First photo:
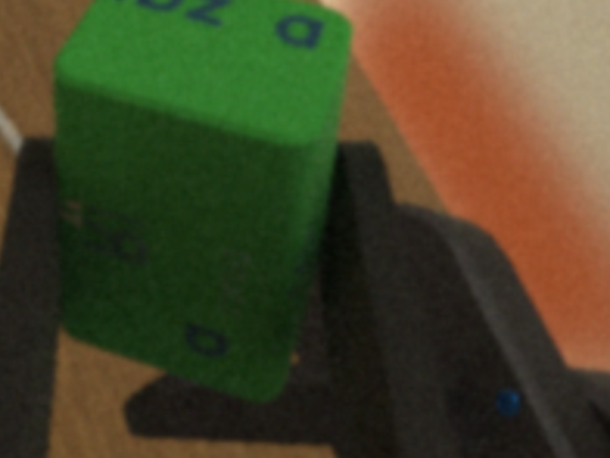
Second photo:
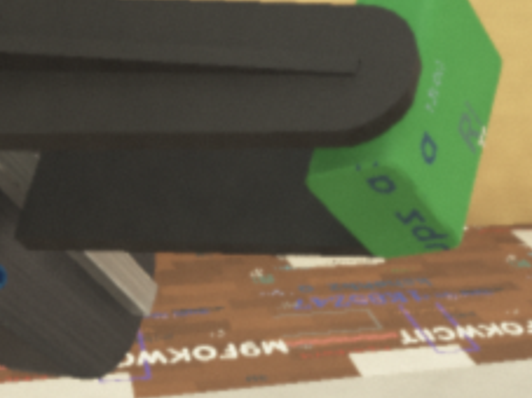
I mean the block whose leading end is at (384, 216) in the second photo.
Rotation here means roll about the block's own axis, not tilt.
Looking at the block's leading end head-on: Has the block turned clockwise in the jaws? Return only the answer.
No
